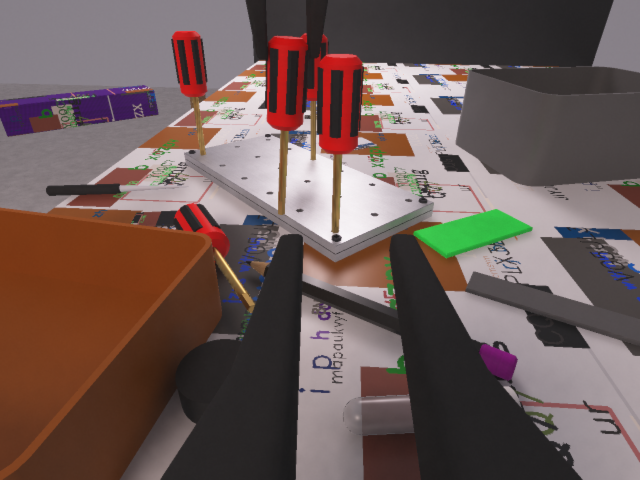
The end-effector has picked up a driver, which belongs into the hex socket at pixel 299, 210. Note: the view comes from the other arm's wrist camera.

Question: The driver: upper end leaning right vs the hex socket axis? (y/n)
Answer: yes
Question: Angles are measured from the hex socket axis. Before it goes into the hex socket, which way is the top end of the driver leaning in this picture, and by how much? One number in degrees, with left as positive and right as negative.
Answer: -4°
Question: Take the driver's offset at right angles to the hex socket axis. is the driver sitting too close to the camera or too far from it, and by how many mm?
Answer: too close to the camera, 5 mm
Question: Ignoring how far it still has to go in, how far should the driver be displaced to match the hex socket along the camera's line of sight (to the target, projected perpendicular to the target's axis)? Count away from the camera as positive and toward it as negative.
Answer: +5 mm
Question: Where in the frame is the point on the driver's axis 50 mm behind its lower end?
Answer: (284, 138)
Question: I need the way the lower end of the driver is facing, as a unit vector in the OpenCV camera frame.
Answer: [-0.08, 0.86, 0.51]
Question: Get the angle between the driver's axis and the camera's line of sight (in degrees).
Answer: 63 deg
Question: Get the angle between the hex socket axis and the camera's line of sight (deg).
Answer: 63 deg
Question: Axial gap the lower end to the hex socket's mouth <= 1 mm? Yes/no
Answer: yes
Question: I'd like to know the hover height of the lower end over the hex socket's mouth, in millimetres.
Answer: 0 mm
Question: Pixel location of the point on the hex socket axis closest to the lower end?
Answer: (299, 210)
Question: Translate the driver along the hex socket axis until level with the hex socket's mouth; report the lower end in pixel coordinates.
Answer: (281, 214)
